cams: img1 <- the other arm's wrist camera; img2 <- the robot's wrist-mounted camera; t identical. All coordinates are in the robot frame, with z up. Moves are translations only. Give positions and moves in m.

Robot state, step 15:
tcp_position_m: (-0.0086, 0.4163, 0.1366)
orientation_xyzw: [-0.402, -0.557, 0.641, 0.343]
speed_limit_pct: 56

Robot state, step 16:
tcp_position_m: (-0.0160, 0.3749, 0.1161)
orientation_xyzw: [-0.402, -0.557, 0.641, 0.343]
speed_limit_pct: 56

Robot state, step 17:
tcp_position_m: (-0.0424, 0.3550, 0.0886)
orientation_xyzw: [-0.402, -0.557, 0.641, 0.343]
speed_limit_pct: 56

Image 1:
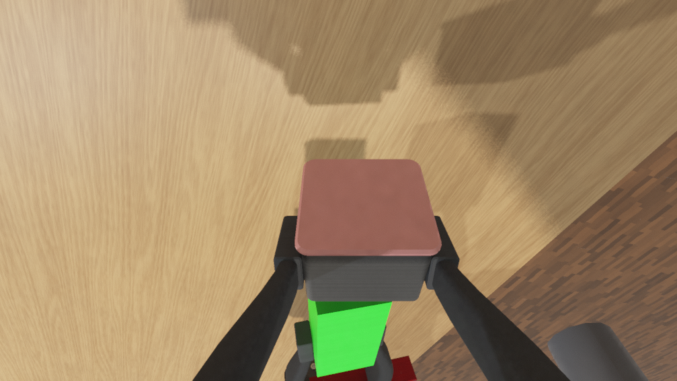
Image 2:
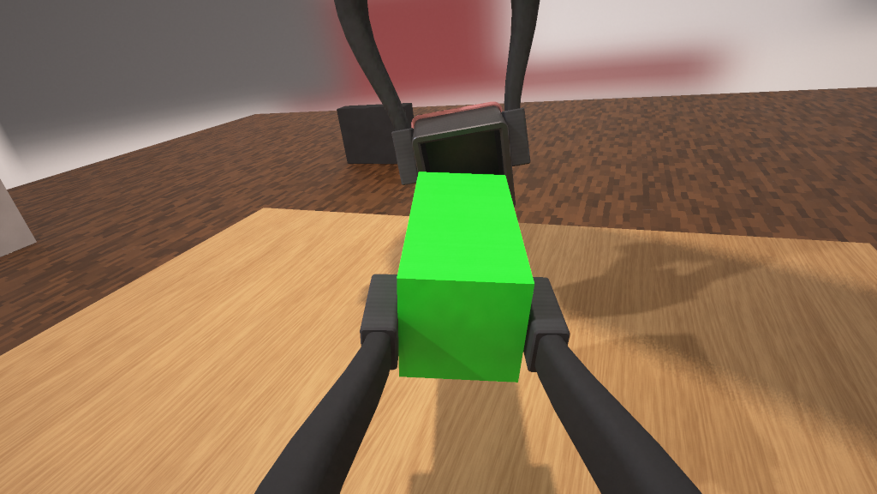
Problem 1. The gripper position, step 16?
(-0.0160, 0.3749, 0.1161)
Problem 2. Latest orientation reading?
[-0.402, -0.557, 0.641, 0.343]
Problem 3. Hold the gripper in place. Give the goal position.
(-0.0424, 0.3550, 0.0886)
